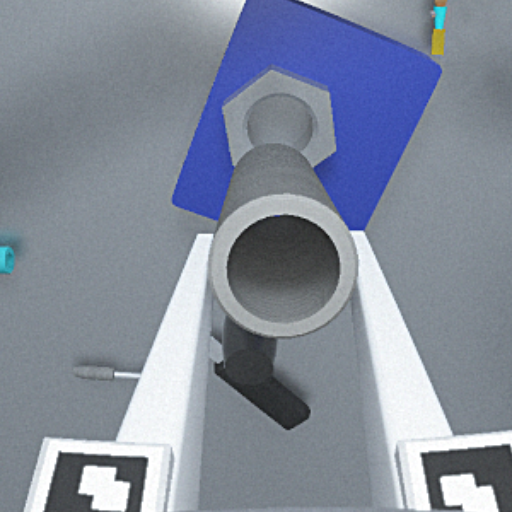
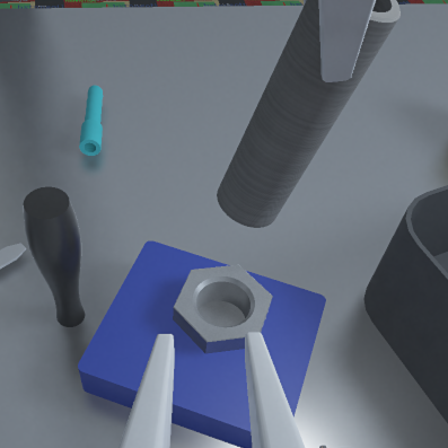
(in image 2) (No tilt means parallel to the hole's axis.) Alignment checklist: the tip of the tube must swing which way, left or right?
right
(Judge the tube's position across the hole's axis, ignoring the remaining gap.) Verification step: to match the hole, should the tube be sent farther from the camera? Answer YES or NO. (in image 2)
NO
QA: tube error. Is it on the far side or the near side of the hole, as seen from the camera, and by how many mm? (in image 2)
Far side, 4.0 mm
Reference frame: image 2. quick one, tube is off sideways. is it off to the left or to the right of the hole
to the right
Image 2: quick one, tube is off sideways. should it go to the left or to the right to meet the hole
to the left
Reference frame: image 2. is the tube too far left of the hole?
no
